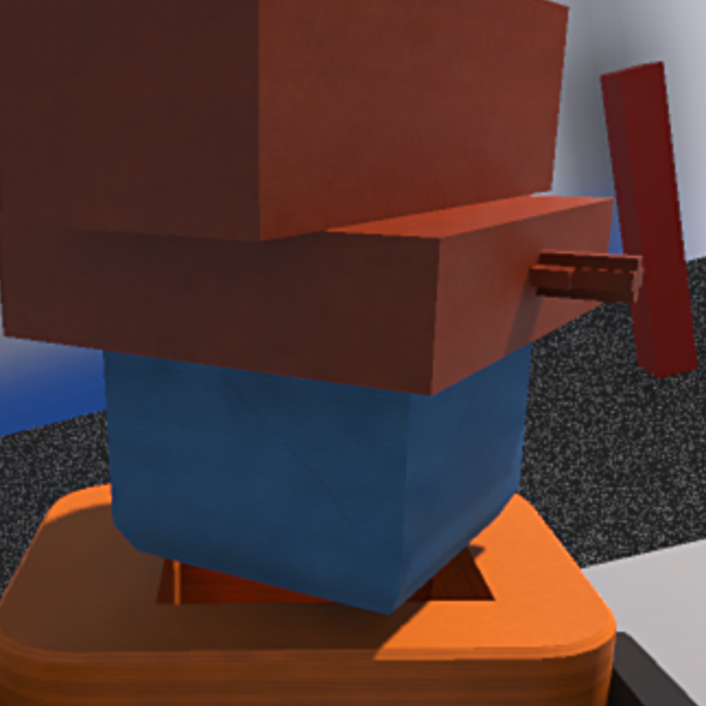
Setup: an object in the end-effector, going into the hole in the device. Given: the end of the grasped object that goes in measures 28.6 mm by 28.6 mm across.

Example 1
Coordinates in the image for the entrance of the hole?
(315, 539)
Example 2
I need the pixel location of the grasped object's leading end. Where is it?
(324, 533)
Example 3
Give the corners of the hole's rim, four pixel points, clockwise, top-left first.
(177, 492), (437, 490), (496, 600), (155, 604)
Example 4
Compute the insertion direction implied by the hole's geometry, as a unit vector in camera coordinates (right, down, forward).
[0.00, 0.94, 0.34]
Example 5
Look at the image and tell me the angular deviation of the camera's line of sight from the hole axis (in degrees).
68.4°
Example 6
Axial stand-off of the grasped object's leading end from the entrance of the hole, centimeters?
0.26 cm
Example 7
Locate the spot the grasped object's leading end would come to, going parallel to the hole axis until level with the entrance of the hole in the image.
(324, 559)
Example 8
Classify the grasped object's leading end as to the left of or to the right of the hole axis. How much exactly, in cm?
right, 0.09 cm
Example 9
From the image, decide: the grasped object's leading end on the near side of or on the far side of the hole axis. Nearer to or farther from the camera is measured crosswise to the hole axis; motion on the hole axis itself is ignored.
near side
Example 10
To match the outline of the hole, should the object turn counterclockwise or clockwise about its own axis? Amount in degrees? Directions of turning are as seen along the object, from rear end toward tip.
counterclockwise, 32.2°
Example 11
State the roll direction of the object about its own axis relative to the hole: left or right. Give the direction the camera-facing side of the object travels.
left
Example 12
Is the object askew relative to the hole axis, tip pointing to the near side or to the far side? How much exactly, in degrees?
far side, 0.5°
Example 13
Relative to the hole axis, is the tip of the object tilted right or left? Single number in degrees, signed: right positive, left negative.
-0.2
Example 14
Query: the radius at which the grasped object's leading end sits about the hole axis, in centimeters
0.52 cm
